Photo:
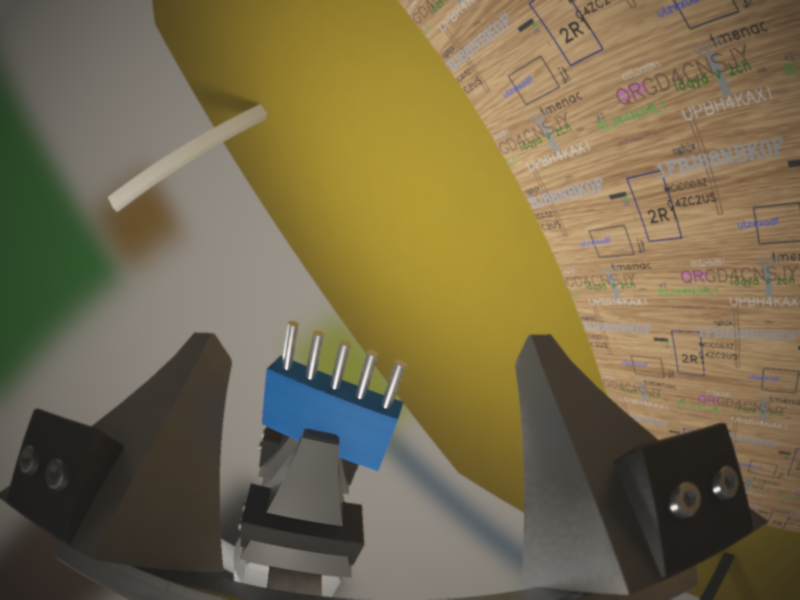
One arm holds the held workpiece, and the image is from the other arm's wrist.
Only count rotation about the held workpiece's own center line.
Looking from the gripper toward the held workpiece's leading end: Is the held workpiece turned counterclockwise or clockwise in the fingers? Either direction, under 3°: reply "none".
Counterclockwise
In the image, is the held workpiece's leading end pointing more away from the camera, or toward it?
Toward
